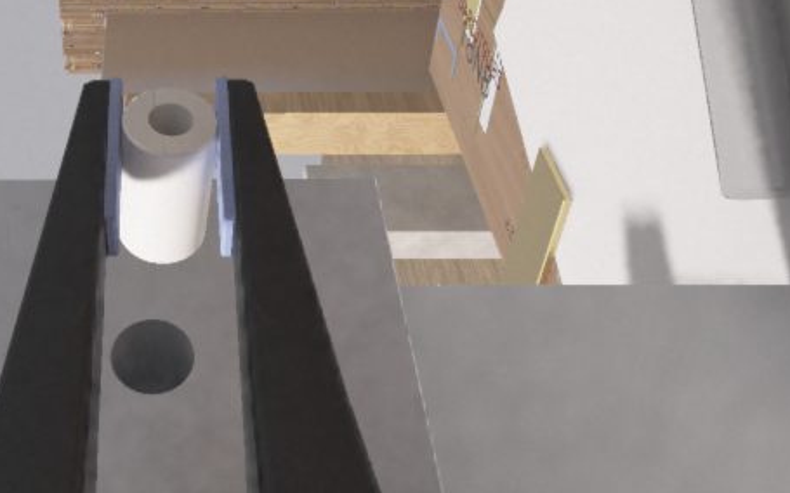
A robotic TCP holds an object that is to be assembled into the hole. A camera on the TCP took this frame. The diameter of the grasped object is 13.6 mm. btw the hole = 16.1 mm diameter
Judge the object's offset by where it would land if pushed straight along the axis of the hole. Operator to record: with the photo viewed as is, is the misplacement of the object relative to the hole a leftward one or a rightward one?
Rightward
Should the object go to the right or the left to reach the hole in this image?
The left
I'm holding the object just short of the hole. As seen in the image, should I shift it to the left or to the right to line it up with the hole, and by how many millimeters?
To the left, 2 mm
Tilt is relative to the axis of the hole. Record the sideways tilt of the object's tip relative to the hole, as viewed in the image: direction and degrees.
Left, 4°
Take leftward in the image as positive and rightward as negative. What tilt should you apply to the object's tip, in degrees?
-4°
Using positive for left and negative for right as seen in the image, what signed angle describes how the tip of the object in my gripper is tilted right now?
4°
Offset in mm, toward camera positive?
5 mm
